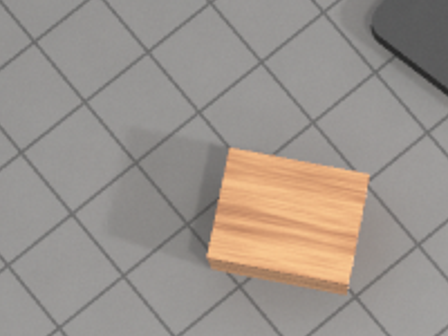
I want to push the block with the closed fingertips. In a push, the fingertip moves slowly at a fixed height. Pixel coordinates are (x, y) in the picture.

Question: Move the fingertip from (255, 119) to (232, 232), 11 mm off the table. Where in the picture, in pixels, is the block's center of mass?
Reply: (289, 222)

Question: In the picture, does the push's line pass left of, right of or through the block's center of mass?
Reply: Left of it

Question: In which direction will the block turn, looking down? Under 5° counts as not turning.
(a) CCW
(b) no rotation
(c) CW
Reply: a
